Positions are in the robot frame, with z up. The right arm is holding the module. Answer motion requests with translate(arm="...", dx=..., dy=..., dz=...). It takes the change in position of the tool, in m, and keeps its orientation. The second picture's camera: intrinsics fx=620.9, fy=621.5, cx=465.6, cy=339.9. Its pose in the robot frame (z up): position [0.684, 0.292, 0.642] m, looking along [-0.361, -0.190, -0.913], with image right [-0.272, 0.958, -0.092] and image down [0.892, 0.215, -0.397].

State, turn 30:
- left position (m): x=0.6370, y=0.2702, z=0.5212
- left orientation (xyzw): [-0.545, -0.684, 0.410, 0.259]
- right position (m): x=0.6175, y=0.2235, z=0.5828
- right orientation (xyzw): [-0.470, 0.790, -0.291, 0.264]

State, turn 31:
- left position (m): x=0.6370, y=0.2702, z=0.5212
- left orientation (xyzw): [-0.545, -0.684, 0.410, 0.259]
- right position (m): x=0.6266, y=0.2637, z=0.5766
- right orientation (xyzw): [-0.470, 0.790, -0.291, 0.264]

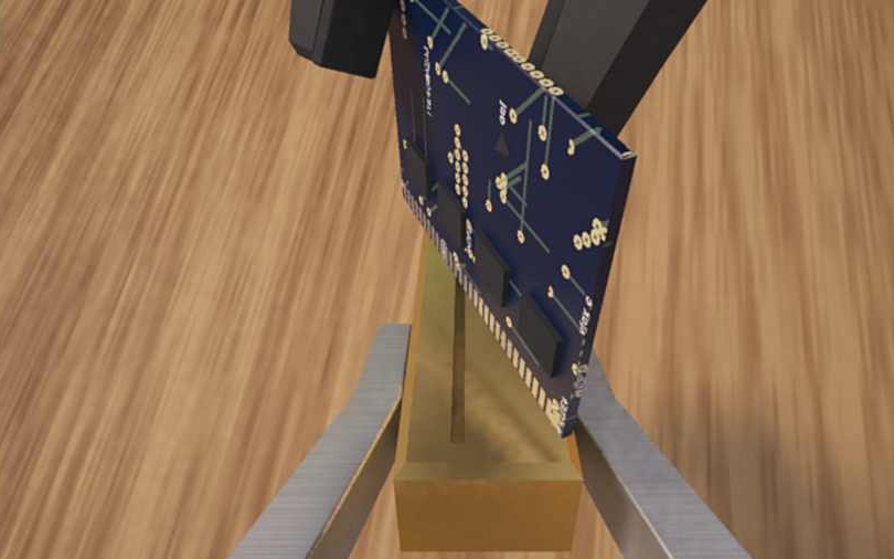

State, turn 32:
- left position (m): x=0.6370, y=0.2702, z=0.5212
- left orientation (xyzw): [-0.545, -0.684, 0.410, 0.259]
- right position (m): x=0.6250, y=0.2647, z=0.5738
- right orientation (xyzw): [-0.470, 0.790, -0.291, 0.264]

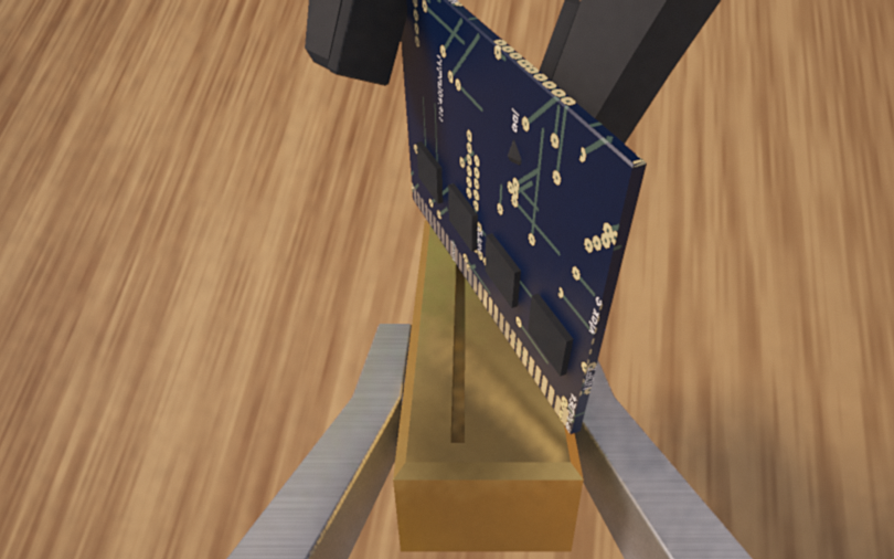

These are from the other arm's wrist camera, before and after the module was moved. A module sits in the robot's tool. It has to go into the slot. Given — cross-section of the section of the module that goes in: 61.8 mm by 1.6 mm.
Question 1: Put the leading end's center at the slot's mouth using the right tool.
translate(arm="right", dx=0.0020, dy=-0.0043, dz=-0.0079)
